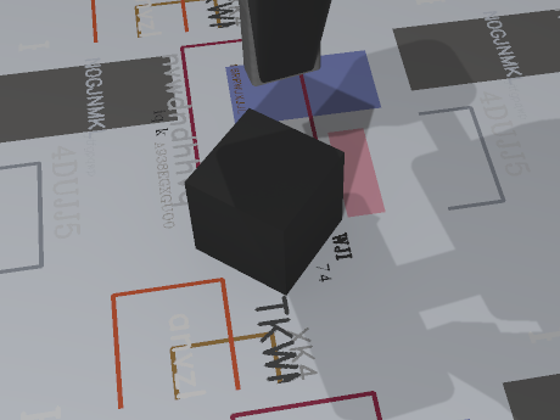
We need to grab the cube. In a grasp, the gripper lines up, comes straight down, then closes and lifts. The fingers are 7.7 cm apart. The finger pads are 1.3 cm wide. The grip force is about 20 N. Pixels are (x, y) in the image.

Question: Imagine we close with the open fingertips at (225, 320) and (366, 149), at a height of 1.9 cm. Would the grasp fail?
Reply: No.
